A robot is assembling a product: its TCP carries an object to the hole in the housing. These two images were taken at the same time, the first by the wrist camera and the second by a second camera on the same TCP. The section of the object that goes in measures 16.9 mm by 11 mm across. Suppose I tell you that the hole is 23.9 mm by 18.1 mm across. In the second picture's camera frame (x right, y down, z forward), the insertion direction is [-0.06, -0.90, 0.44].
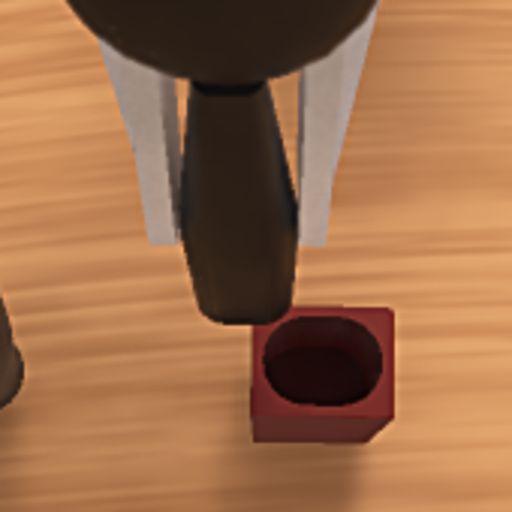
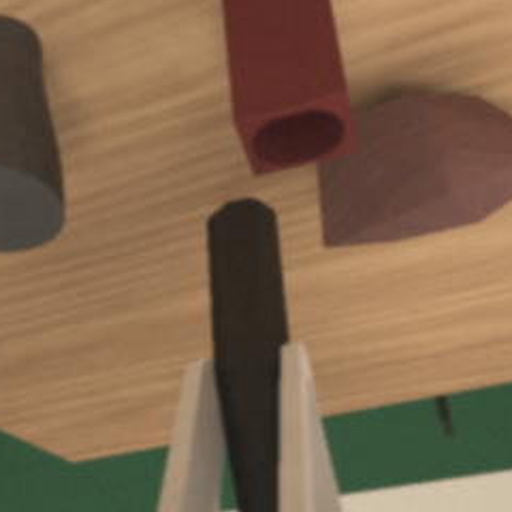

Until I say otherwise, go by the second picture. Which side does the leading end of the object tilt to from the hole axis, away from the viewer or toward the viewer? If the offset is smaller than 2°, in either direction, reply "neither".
away
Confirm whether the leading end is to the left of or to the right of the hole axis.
left
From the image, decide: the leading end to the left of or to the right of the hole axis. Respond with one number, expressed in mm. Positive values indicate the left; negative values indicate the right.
16
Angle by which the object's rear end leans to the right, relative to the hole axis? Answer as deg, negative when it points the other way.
0
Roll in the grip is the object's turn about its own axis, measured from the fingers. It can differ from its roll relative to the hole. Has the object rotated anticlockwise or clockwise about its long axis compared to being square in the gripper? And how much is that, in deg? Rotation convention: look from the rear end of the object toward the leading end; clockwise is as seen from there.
0°
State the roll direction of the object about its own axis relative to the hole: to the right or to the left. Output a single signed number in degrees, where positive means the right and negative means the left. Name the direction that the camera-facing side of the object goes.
0
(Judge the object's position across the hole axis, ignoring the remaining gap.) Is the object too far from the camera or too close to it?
Too close to the camera, by 5 mm.
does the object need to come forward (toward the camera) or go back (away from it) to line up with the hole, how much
back, 5 mm
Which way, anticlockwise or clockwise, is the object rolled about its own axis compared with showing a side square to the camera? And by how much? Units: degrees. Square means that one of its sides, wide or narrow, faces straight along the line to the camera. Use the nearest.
anticlockwise, 12°
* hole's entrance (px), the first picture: [322, 360]
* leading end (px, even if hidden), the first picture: [244, 301]
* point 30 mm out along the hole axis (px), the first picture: [333, 331]
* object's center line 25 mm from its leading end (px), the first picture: [241, 257]
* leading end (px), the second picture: [240, 207]
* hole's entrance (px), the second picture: [298, 138]
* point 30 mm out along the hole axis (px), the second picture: [312, 236]
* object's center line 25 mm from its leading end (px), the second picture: [247, 296]
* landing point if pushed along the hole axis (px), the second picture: [234, 135]
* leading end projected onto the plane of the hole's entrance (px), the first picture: [246, 325]
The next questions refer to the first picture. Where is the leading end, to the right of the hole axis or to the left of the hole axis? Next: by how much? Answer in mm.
left, 15 mm
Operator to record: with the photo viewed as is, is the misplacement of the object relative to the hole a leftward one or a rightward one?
Leftward
